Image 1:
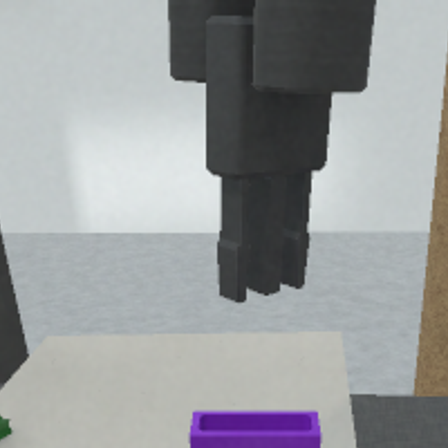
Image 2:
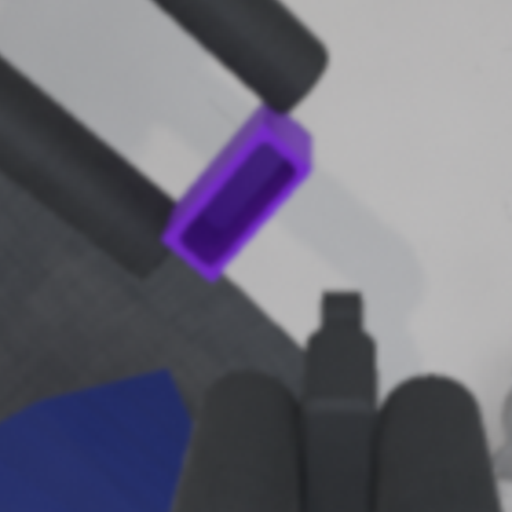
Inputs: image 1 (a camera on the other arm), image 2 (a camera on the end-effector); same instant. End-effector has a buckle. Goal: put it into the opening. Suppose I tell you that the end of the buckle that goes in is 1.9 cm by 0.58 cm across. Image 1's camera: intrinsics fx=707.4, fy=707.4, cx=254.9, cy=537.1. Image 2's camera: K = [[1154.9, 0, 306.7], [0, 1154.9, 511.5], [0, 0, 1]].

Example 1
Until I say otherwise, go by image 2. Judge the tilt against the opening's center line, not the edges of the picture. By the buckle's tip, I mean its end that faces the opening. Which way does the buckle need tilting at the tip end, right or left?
Left
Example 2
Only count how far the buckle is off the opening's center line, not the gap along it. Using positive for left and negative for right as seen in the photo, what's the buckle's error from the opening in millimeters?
-16 mm
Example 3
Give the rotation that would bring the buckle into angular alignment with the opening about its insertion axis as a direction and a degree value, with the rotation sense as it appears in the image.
clockwise 42.1 deg
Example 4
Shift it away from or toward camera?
Toward
